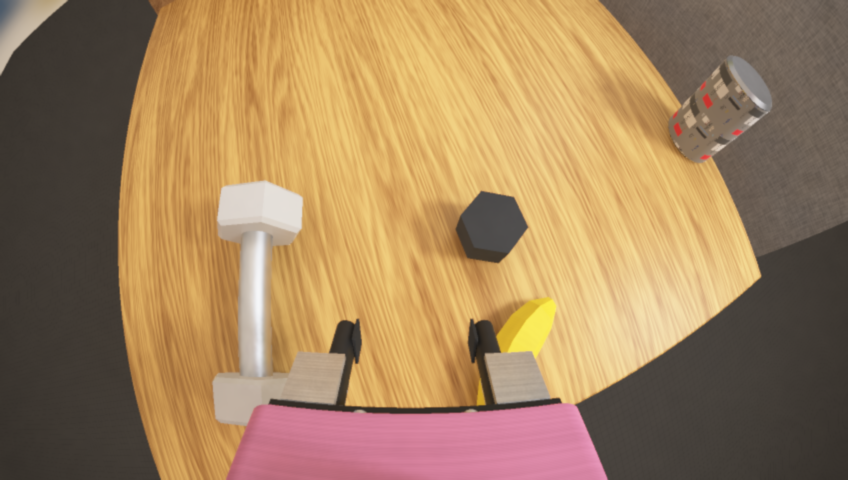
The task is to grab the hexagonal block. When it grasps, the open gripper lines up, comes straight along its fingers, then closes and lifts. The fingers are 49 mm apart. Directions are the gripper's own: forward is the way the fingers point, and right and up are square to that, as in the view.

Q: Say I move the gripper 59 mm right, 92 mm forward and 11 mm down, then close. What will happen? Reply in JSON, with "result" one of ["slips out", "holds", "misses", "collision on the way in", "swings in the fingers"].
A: {"result": "slips out"}

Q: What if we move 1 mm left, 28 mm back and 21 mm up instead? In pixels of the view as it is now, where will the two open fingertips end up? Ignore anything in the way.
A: (343, 332) and (481, 332)

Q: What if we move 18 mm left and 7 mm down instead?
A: (325, 340) and (429, 342)

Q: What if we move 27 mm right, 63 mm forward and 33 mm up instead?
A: (419, 215) and (502, 216)

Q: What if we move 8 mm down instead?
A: (362, 344) and (467, 344)

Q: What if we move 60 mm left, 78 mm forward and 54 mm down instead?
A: (302, 319) and (365, 321)

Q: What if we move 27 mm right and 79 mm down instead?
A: (420, 430) and (500, 426)

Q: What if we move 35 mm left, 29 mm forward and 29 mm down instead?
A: (313, 335) and (397, 338)

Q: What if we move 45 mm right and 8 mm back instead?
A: (462, 341) and (565, 335)
